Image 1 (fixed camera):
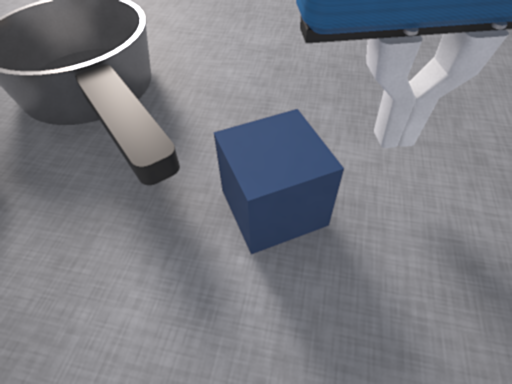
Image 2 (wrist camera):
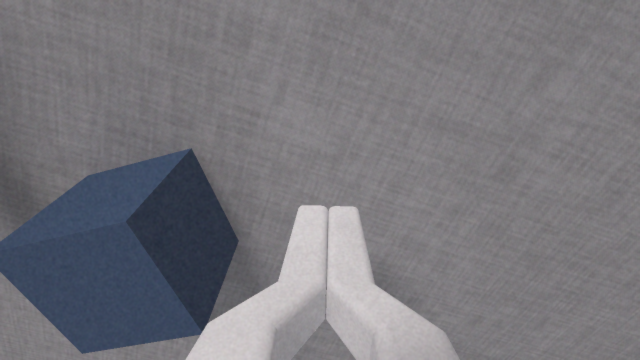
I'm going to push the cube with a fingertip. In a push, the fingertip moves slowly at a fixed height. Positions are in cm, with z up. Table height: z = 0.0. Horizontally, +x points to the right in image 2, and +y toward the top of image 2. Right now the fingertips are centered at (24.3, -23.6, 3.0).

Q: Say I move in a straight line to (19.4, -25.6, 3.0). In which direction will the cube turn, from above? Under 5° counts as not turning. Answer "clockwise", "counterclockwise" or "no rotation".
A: clockwise

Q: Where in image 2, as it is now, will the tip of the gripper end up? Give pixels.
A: (184, 270)

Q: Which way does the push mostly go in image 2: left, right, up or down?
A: left

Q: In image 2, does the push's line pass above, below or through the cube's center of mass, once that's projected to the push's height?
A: Below it

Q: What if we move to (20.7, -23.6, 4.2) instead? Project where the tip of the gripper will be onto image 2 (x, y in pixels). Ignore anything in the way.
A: (200, 247)

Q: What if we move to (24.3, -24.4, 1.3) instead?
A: (328, 213)

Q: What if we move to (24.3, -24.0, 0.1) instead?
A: (329, 188)
